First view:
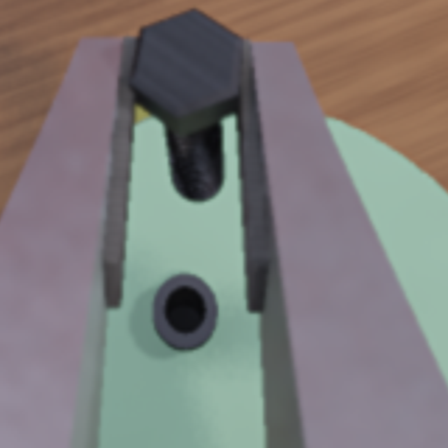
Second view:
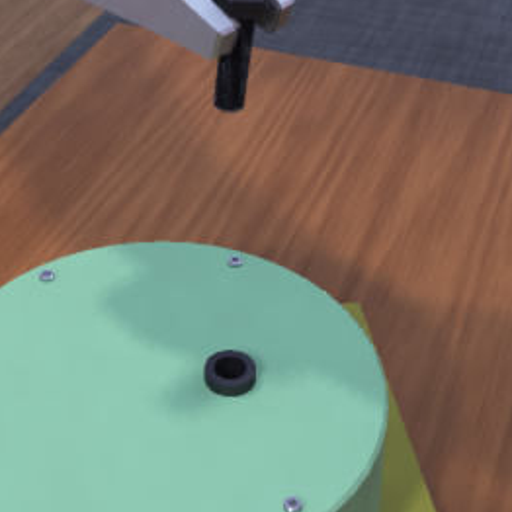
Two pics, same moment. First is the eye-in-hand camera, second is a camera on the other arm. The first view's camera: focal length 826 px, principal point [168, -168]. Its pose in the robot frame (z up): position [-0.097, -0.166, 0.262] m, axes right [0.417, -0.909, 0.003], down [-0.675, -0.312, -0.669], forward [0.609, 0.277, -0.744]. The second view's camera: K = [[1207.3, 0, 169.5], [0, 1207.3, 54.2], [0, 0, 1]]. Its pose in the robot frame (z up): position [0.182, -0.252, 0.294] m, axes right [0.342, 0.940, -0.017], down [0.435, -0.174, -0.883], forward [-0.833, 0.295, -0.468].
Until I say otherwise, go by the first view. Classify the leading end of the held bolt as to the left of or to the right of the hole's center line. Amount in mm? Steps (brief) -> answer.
Tip at [198, 176], hole at [185, 309]
Gap along the axis ≈ 84.8 mm
Pushed straight in, it lands at [186, 315]
Its miss has a component of 1.1 px right
Scale that way ≈ 4.57 px/mm
Offset = 1.1 / 4.57 = 0.2 mm
=> 0.2 mm right
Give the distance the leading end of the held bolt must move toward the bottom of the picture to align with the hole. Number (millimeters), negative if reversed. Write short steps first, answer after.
Tip at [198, 176], hole at [185, 309]
Gap along the axis ≈ 84.8 mm
Pushed straight in, it lands at [186, 315]
Its miss has a component of 6.0 px toward the bottom of the picture
Scale that way ≈ 5.17 px/mm
Offset = 6.0 / 5.17 = 1.2 mm
=> -1.2
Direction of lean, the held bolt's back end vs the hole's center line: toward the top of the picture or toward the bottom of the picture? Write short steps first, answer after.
Tip at [198, 176]
30 mm back along its center line: [187, 66]
If it were straight, that would be at [205, 82]
The difference has a component of 17.1 px toward the top of the picture
At about 8.11 px/mm, that's 17.1 / 8.11 = 2.1 mm
Its back end leans asin(2.1 / 30) = 4° that way, so its tip points toward the bottom of the picture
=> up
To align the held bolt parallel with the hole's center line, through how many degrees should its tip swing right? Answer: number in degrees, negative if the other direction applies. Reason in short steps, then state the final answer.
Tip at [198, 176]
30 mm back along its center line: [187, 66]
If it were straight, that would be at [205, 82]
The difference has a component of 17.9 px left
At about 8.62 px/mm, that's 17.9 / 8.62 = 2.1 mm
Its back end leans asin(2.1 / 30) = 4° that way, so its tip points right
=> -4
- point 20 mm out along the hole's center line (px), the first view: [187, 285]
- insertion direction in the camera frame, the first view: [0.00, 0.67, 0.74]
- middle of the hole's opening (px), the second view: [230, 367]
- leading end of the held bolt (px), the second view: [228, 104]
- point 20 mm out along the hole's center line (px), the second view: [230, 311]
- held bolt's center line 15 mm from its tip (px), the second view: [235, 51]
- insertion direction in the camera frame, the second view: [0.02, 0.88, 0.47]
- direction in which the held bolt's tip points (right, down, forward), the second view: [-0.08, 0.88, 0.47]
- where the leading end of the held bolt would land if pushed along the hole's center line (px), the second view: [226, 366]
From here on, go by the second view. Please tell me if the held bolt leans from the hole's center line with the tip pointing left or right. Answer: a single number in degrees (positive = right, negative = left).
-6
